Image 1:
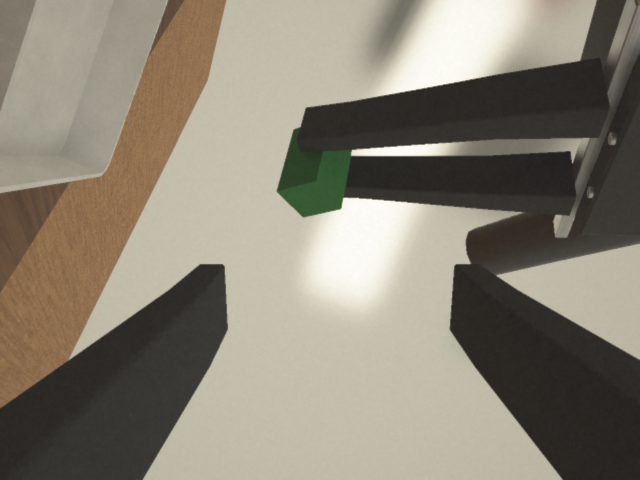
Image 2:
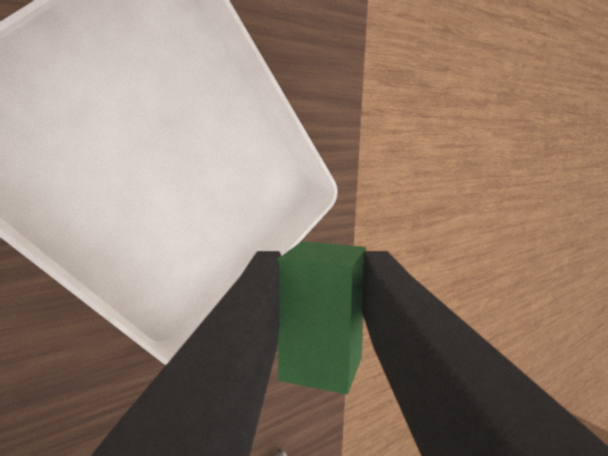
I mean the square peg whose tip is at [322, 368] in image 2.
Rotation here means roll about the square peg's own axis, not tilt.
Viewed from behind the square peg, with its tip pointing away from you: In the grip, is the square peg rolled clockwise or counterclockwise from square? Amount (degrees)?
Clockwise, 18 deg
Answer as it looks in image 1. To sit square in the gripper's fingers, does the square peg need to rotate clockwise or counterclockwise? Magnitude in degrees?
Clockwise, 18 deg
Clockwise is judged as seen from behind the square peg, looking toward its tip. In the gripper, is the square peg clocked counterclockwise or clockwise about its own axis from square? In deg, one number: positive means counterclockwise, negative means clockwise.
-18
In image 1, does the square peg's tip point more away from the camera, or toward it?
Toward
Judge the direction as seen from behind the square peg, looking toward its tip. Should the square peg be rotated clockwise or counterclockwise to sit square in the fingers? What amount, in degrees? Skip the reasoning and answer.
Counterclockwise, 18 deg
